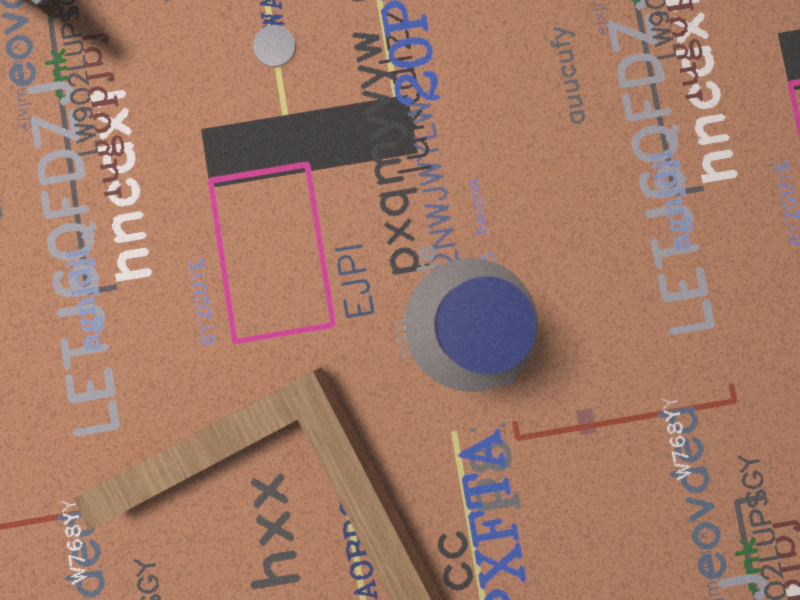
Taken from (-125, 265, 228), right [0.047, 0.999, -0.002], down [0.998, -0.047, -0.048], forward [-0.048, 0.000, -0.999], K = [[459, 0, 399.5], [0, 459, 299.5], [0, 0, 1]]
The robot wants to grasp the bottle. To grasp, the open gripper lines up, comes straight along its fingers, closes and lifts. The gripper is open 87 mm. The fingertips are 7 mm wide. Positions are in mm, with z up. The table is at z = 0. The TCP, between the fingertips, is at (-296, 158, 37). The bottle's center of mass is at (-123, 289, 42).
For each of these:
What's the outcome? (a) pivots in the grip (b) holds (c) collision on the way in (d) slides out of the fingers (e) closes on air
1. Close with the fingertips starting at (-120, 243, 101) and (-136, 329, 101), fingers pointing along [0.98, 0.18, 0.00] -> d
